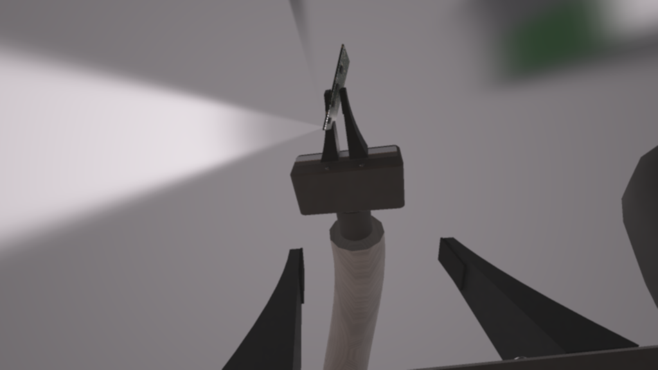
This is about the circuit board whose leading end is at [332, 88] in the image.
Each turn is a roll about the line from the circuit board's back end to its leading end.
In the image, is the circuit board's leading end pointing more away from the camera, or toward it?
toward
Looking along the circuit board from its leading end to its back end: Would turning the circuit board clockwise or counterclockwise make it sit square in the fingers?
counterclockwise
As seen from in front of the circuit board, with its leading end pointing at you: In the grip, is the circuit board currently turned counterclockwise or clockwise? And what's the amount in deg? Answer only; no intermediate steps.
20° clockwise
